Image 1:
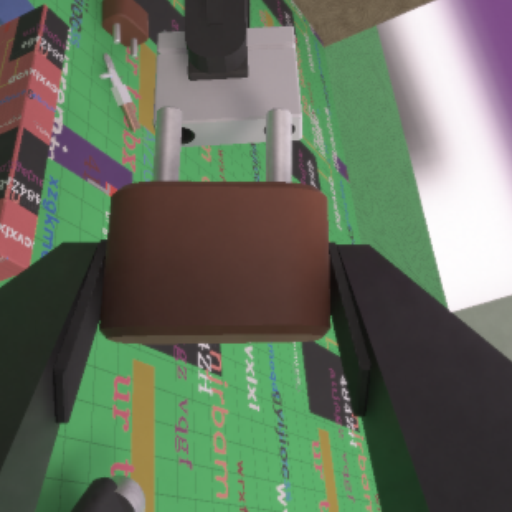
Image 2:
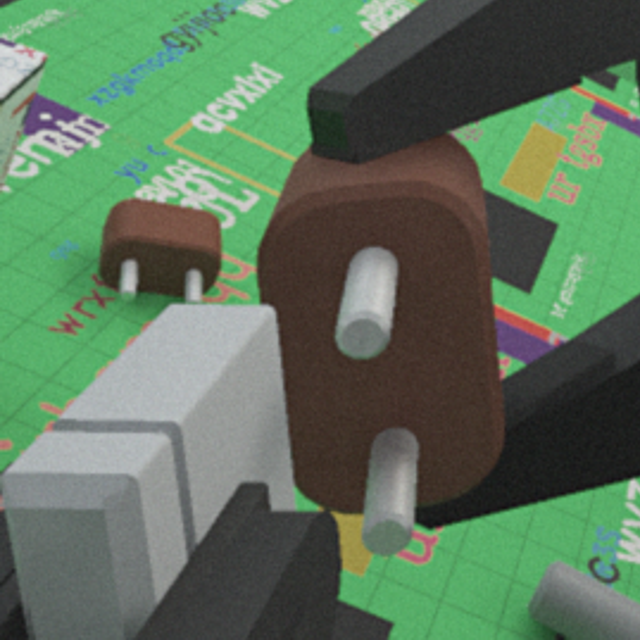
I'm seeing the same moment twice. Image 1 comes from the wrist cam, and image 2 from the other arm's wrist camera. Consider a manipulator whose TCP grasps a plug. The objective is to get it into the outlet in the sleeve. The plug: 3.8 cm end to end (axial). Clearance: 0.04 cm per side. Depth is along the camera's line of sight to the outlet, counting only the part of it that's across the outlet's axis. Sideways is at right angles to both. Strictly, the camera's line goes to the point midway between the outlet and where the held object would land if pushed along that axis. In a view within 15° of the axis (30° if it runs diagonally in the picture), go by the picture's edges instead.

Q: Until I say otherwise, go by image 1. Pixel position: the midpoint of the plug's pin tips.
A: (224, 110)

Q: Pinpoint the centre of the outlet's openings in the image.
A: (229, 132)

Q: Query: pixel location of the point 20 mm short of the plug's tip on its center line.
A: (221, 222)

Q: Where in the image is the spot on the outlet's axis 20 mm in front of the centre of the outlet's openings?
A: (231, 228)

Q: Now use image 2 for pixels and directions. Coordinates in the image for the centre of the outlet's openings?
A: (240, 452)

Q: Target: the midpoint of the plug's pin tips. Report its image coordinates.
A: (375, 439)

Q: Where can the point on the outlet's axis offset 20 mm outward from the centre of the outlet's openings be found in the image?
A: (323, 333)

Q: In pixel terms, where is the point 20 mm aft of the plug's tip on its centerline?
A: (386, 338)

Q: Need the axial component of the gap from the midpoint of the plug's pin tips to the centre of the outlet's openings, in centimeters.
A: 0.2 cm

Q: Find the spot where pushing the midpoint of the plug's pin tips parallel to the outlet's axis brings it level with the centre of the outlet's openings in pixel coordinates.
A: (366, 455)

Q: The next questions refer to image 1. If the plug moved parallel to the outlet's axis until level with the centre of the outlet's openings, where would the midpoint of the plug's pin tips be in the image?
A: (224, 99)

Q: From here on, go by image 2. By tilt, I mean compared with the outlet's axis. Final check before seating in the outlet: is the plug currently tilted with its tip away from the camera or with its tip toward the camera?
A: It is tilted with its tip 11° toward the camera.

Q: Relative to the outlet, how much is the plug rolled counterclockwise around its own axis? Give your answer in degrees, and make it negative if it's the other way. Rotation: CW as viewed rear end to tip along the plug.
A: -3

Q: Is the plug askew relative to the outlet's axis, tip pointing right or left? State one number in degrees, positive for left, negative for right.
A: -10

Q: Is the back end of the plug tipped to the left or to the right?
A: left

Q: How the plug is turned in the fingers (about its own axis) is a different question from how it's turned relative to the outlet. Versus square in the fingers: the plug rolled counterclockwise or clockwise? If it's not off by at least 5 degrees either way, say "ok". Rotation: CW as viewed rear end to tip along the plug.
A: ok

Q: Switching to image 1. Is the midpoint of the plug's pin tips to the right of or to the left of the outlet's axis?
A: Left
